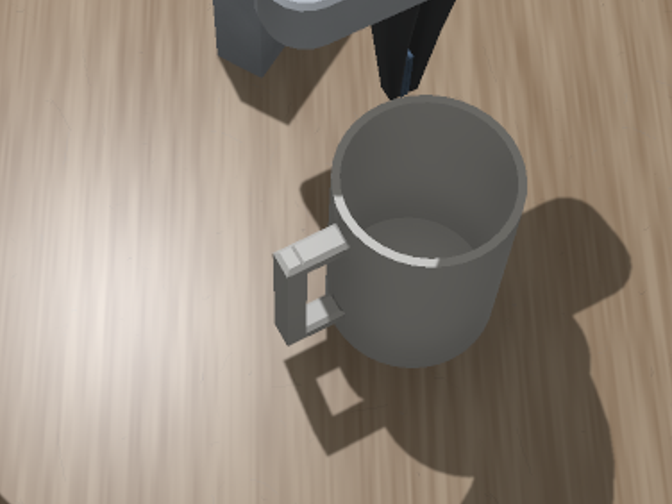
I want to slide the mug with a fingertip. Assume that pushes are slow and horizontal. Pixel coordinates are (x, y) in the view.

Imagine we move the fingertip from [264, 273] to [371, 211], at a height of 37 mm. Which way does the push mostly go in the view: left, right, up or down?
right

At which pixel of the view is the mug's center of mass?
[404, 251]

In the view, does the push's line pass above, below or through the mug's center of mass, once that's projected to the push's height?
Above it

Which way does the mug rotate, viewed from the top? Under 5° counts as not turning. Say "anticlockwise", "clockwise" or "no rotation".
clockwise
